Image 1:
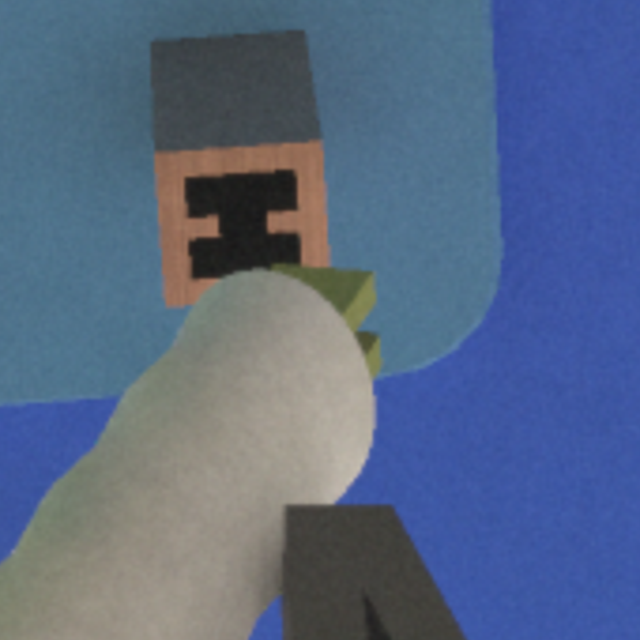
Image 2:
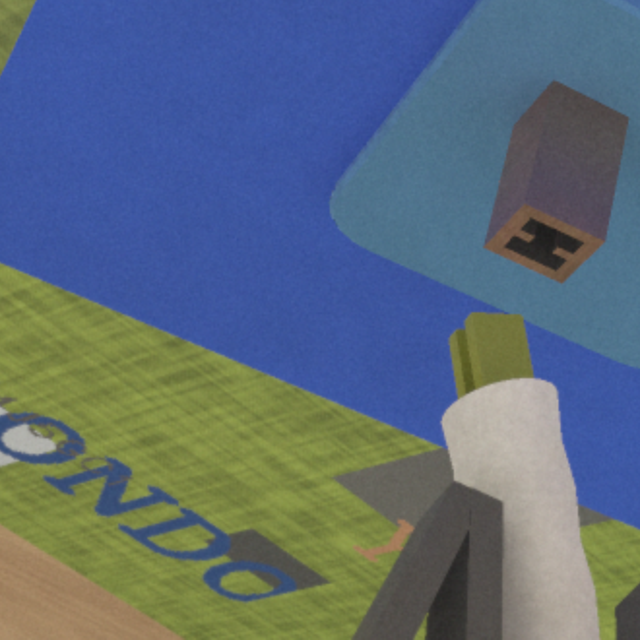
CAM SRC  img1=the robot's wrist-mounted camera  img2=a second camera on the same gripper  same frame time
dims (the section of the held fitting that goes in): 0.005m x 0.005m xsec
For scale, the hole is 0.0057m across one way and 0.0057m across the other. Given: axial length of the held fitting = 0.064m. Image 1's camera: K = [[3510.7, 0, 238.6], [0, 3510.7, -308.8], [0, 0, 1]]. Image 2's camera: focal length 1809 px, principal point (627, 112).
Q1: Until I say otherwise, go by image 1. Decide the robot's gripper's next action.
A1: Tilt the held fitting's back end 22 degrees right, pivoting on its leading end. Shift the held fitting 4 mm left. Then slide it straight in.
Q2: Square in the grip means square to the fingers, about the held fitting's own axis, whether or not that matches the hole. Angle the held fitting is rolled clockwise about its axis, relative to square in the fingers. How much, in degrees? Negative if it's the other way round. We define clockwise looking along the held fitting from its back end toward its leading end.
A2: -6
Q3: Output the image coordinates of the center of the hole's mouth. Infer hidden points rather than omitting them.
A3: (243, 224)
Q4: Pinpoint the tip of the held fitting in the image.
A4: (329, 312)
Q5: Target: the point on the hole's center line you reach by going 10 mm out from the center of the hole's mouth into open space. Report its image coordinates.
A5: (251, 311)
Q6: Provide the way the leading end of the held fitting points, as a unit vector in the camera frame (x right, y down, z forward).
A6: [0.34, -0.29, 0.90]
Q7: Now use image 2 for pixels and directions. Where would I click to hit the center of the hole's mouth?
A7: (543, 244)
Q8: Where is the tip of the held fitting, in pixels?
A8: (485, 325)
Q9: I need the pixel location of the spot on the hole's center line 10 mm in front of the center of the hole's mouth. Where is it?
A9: (524, 332)
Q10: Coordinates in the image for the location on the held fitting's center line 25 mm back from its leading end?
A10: (532, 599)
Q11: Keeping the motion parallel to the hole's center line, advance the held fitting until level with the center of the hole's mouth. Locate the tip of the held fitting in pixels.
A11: (508, 228)
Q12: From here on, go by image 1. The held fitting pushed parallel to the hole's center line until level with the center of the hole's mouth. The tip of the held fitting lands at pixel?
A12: (316, 217)
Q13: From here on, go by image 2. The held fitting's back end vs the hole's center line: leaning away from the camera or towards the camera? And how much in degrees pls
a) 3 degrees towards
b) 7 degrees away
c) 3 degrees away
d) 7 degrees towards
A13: b
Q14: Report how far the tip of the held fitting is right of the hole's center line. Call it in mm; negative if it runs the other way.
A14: -4
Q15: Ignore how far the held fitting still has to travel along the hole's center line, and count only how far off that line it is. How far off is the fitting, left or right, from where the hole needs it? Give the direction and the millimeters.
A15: 4 mm left
